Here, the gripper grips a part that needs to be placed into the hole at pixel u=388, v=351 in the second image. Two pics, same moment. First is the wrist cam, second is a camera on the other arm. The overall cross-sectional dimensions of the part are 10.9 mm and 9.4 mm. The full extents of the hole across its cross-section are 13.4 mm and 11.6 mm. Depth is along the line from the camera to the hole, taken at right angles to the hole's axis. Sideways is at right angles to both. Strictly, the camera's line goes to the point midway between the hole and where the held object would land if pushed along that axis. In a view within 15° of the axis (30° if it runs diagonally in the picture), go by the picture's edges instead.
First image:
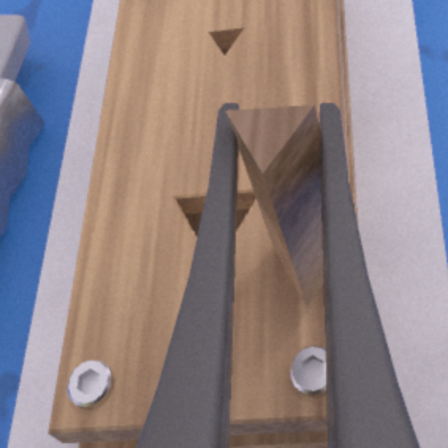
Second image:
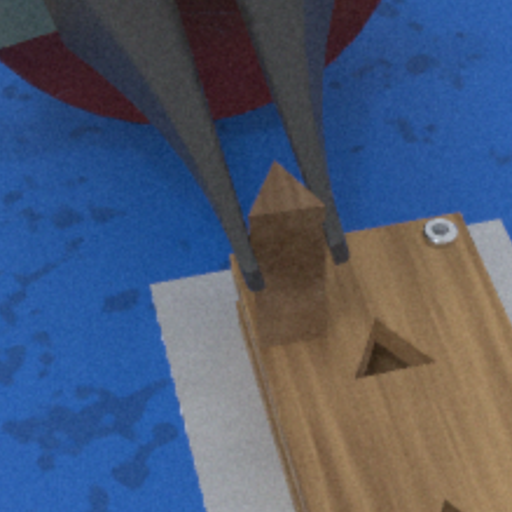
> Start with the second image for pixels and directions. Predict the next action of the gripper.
Tilt the part's top 7° away from the camera, pivoting on its tip. Twist it 3° counterclockwise, as seen from its top. Move the part 16 mm right and 5 mm toward the camera. Then push it straight in.
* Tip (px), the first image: (309, 265)
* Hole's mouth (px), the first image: (215, 217)
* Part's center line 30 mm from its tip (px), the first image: (268, 132)
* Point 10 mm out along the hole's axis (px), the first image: (199, 186)
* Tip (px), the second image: (289, 327)
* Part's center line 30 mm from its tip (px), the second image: (283, 197)
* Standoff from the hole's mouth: 1 mm
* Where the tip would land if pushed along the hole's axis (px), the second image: (289, 329)
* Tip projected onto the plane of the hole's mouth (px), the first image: (310, 267)
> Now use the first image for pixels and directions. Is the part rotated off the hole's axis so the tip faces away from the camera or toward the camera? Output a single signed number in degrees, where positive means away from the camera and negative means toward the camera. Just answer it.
-6
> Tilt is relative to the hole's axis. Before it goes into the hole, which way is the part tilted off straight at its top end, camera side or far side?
Far side
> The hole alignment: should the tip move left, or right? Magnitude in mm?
Left, 9 mm
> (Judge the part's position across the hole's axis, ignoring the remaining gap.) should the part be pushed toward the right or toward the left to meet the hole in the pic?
toward the left
